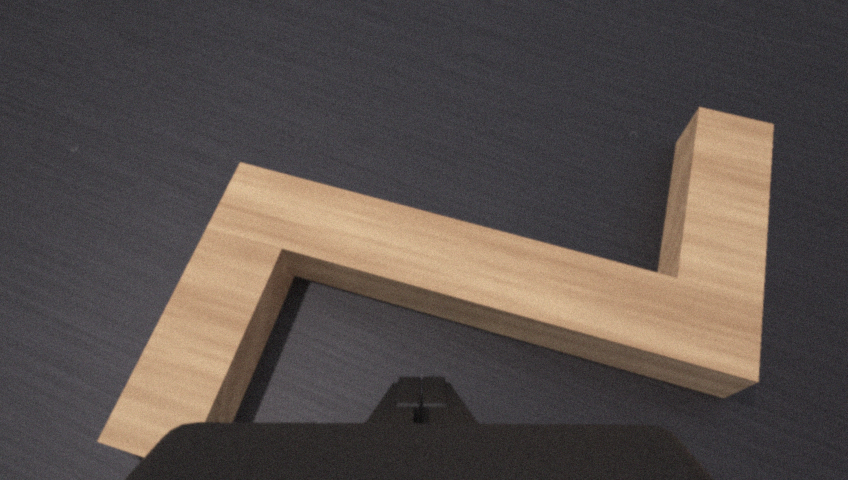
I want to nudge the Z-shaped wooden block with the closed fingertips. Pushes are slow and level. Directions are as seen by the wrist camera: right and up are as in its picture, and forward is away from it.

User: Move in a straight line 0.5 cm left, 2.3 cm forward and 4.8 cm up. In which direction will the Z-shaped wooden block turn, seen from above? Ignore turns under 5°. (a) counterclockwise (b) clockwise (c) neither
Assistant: b

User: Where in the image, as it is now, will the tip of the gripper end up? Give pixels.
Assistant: (403, 224)

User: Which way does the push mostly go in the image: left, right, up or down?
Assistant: up

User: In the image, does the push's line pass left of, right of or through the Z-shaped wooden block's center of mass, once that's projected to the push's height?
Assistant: Left of it

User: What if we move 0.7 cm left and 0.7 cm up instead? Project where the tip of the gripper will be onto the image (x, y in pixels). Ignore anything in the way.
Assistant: (393, 385)
